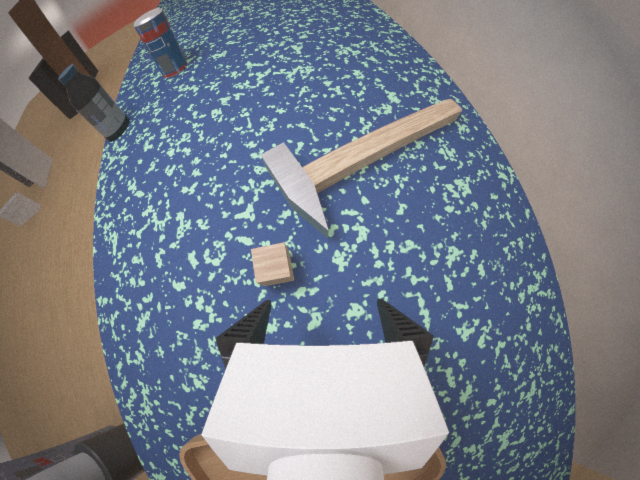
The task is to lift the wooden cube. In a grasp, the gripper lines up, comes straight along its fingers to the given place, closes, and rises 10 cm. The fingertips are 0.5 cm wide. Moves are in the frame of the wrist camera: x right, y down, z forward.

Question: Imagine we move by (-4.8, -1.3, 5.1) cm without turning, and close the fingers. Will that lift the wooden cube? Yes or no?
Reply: Yes

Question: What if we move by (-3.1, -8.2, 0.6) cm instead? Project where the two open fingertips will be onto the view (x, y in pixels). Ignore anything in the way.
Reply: (233, 193) and (335, 190)

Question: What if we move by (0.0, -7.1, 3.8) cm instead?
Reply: (279, 212) and (368, 210)

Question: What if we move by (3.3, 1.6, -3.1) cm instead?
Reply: (315, 338) and (433, 331)

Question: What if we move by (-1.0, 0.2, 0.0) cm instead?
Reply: (258, 305) and (364, 305)
